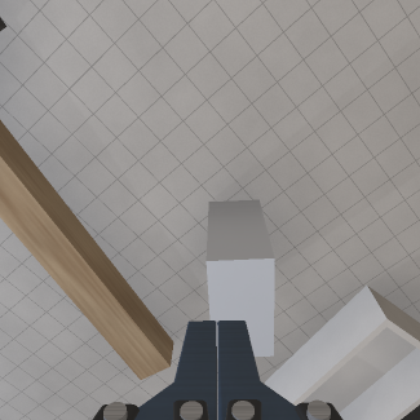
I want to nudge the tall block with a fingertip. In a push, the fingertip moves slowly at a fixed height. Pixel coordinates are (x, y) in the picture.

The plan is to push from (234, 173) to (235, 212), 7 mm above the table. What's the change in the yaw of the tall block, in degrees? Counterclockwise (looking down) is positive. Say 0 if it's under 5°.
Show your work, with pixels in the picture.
In the picture, it goes mostly down.
The center of mass is at (238, 271). Projected to the push's height, it's at (235, 247).
The push's line passes through the center of mass.
Pushing down, through the center of mass, slides it with almost no turn.
Answer: 0
